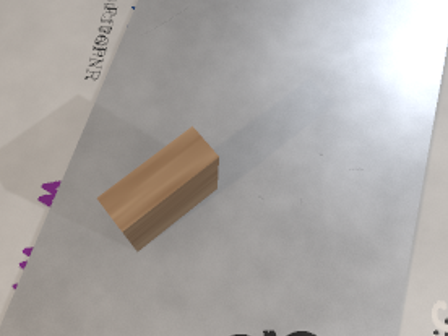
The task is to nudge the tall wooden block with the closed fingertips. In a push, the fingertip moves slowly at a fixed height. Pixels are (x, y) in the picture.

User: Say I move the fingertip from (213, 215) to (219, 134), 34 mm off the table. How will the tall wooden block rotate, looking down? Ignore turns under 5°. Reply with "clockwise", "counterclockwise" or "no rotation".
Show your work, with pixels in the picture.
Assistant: In the picture, it goes mostly up.
The center of mass is at (163, 193).
The push's line passes right of the center of mass.
Pushing up, right of the center of mass, turns it counterclockwise.
Answer: counterclockwise
